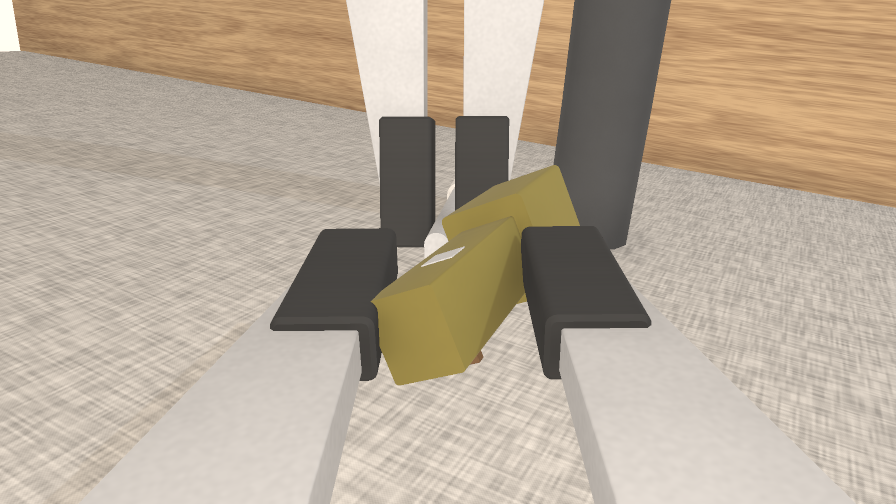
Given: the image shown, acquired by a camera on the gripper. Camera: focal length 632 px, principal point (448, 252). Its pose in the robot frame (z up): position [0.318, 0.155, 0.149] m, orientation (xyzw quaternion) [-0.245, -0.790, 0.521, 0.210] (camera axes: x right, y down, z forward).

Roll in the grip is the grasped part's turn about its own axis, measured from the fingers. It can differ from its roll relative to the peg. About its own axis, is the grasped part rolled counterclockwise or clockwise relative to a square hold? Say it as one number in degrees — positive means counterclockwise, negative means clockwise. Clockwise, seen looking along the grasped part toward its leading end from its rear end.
22

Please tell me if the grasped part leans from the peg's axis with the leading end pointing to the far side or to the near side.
near side

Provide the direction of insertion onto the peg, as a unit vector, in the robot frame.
[-0.70, -0.71, -0.08]

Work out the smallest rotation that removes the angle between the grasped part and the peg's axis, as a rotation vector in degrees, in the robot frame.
[1, -3, 15]

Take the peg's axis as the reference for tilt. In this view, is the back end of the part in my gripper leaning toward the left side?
Yes

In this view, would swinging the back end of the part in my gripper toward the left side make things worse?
Yes

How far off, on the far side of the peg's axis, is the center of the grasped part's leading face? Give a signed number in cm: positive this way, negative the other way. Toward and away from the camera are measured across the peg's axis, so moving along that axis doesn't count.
-1.06

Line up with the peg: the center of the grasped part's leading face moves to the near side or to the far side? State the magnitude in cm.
far side, 1.06 cm

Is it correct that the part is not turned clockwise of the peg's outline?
Yes

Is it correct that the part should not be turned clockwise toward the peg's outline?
No

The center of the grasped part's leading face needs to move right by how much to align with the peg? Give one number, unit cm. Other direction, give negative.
-1.59

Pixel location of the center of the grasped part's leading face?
(538, 216)

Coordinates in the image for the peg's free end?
(436, 251)

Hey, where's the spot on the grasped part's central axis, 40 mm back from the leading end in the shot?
(449, 302)

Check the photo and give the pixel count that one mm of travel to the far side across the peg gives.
5.4

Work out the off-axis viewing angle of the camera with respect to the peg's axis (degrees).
18 degrees

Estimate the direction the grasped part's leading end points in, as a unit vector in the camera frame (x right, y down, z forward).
[0.38, -0.29, 0.88]

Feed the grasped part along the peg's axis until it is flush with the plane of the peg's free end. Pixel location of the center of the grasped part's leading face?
(538, 212)

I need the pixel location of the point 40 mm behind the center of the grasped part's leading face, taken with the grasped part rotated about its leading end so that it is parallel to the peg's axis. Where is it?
(547, 302)
